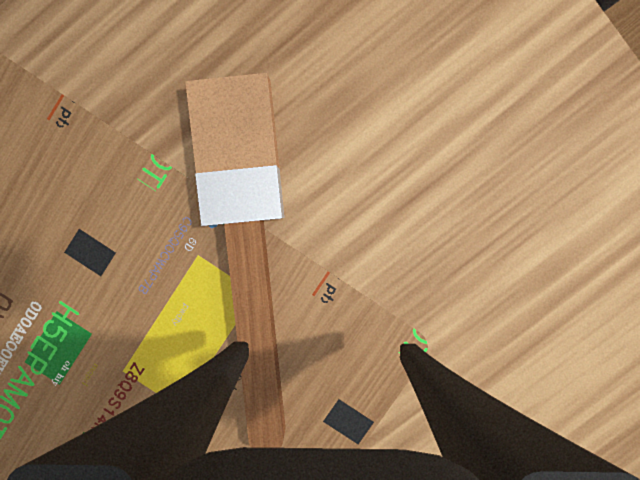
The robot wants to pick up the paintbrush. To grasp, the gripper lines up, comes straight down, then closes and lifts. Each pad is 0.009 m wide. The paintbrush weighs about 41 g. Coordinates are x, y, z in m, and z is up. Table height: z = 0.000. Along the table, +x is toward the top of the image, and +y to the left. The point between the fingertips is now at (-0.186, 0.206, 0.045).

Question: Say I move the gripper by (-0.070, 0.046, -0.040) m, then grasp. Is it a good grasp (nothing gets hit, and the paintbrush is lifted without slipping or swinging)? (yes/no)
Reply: no

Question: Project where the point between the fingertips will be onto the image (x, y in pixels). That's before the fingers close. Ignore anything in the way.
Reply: (238, 451)
